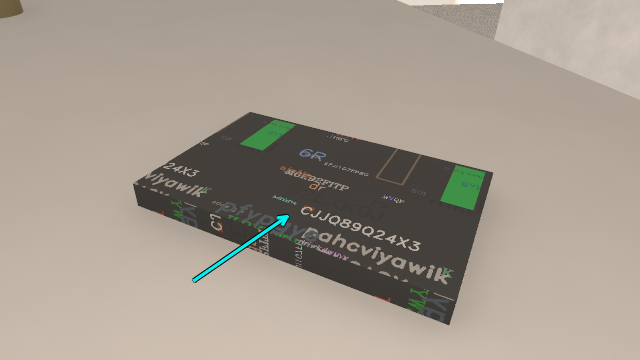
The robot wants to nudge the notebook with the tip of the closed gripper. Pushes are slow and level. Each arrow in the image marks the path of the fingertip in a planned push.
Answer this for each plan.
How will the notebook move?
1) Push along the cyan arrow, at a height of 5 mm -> It slides along with almost no turn.
